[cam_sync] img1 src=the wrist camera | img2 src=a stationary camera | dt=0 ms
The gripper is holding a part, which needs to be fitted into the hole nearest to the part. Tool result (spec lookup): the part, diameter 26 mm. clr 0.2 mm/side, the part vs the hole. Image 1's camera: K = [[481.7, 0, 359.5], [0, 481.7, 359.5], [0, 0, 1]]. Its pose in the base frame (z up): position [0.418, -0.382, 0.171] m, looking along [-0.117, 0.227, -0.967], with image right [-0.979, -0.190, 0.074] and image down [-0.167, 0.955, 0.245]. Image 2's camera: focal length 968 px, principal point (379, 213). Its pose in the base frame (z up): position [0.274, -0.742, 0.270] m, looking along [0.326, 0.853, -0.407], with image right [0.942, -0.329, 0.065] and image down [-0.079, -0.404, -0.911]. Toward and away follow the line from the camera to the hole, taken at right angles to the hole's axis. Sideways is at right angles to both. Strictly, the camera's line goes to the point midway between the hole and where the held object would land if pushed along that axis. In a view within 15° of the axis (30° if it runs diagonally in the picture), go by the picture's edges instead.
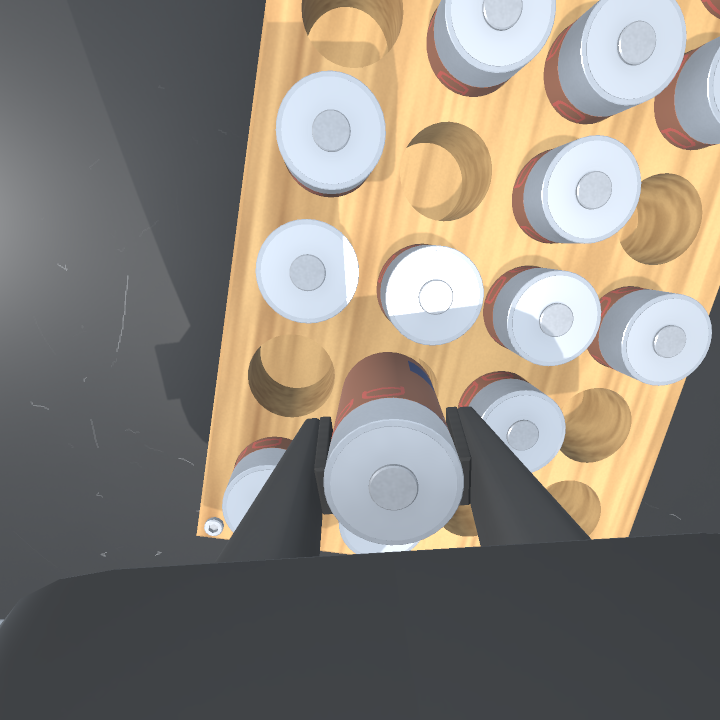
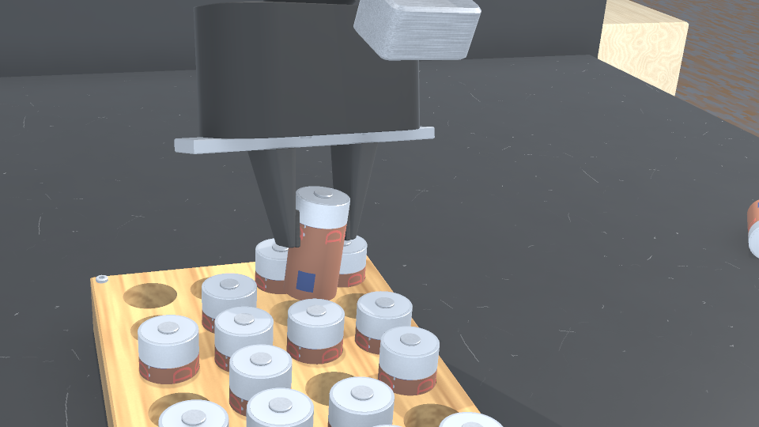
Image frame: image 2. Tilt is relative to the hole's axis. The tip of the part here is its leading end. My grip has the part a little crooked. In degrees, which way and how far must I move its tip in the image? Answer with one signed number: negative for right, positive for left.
-5°
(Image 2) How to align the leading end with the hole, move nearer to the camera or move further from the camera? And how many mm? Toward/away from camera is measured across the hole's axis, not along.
Further, 1 mm
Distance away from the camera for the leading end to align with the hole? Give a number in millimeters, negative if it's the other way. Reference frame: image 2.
1
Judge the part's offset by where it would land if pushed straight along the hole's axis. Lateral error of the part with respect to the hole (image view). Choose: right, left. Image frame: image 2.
Right
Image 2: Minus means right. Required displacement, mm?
6 mm
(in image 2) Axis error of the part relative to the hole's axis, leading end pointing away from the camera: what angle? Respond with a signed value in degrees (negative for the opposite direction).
-4
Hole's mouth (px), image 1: (397, 394)
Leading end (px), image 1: (387, 395)
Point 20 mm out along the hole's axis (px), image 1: (408, 416)
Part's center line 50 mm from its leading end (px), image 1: (393, 485)
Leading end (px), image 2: (309, 290)
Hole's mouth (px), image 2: (296, 313)
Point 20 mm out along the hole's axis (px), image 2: (297, 277)
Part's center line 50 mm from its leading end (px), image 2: (323, 195)
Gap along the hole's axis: 14 mm
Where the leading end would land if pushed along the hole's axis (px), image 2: (308, 315)
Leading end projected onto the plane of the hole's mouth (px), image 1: (381, 382)
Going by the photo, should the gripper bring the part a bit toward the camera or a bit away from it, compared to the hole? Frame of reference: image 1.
A bit away from the camera, 6 mm.
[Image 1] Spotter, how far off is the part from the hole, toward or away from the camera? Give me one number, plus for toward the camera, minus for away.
+6 mm
